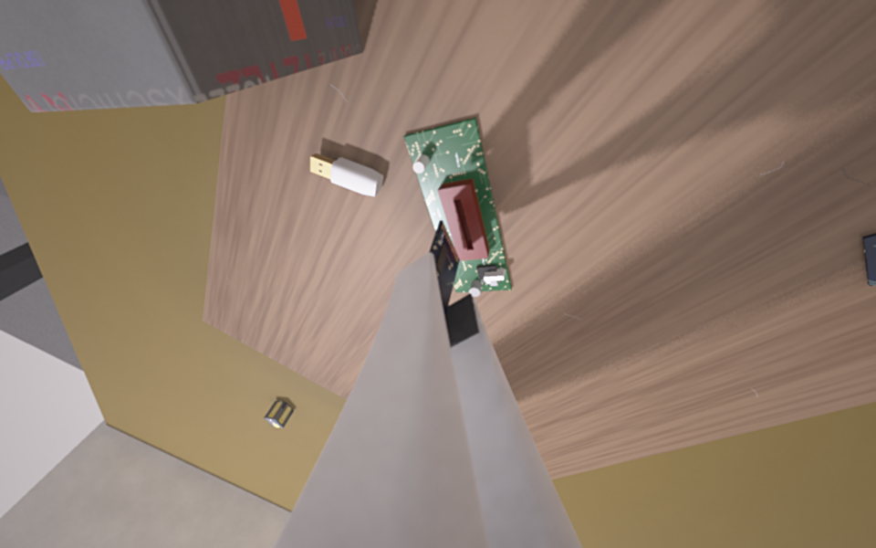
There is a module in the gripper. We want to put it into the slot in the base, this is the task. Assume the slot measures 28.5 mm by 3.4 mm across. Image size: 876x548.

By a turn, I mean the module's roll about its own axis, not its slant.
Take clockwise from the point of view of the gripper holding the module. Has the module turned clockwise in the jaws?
Yes
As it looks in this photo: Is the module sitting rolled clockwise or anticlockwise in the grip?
Clockwise
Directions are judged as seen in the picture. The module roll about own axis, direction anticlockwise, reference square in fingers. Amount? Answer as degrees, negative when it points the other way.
-17
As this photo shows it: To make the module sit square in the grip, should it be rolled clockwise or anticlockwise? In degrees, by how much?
17° anticlockwise
